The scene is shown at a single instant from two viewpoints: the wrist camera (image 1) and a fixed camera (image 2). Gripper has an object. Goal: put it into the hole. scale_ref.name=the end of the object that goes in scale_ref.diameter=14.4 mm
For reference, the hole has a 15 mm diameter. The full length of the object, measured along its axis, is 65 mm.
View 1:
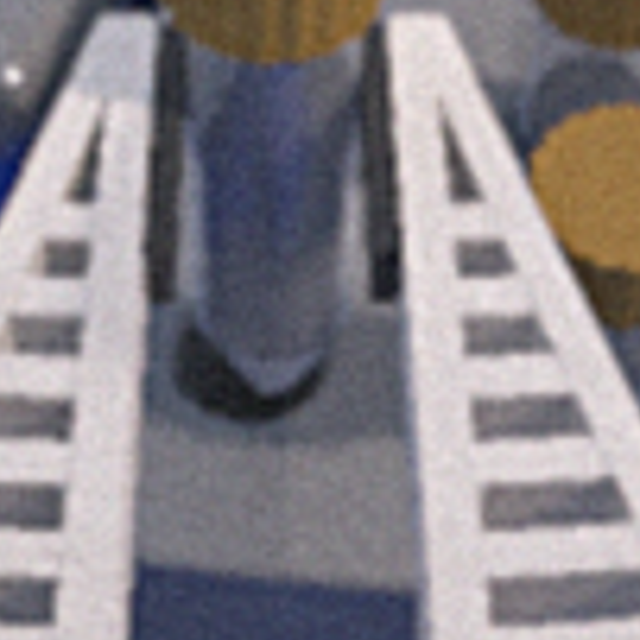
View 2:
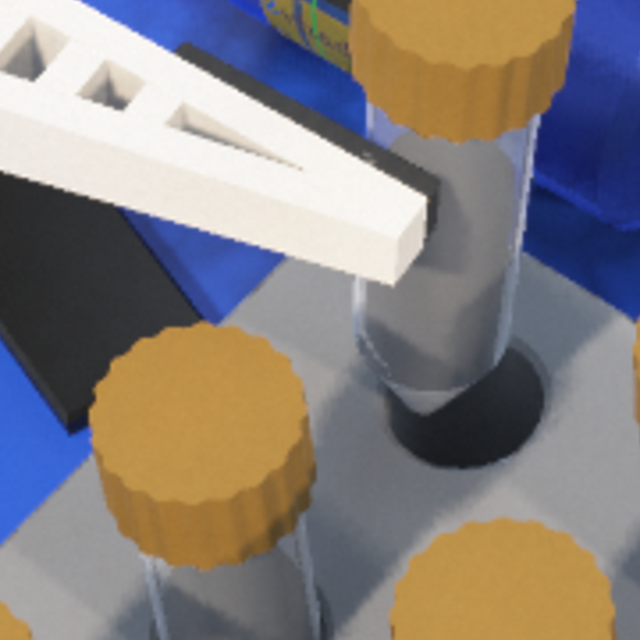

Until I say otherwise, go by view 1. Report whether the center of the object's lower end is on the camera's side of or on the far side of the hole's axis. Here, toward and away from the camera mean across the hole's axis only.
Camera's side
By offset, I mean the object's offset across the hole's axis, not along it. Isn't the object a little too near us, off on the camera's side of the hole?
Yes
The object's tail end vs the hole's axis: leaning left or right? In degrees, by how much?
1° left
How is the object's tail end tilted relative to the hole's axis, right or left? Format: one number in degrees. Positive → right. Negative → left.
-1
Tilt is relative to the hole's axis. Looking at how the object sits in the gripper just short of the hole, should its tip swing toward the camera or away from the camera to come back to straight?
Its tip should swing 7° away from the camera.
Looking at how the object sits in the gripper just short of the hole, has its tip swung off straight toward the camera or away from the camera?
Its tip has swung 7° toward the camera.
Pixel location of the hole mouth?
(250, 355)
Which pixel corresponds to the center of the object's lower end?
(272, 379)
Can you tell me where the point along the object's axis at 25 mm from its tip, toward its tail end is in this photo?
(272, 223)
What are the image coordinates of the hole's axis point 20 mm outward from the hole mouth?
(253, 252)
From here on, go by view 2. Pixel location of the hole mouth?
(463, 396)
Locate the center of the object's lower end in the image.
(423, 397)
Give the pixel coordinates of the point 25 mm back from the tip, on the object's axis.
(438, 251)
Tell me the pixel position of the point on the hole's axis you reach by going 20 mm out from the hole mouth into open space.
(452, 272)
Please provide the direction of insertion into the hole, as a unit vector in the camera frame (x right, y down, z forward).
[0.01, 0.57, 0.82]
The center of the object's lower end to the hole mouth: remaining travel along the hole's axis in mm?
0.4 mm
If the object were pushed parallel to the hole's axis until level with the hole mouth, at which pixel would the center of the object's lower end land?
(424, 399)
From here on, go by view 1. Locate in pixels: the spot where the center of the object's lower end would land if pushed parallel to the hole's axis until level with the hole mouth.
(272, 381)
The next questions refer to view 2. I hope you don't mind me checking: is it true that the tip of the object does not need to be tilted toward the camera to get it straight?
No
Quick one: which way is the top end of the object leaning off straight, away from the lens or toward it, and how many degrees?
Toward the lens, 3°
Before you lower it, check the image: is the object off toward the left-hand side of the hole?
Yes
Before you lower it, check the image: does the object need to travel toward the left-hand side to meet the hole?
No
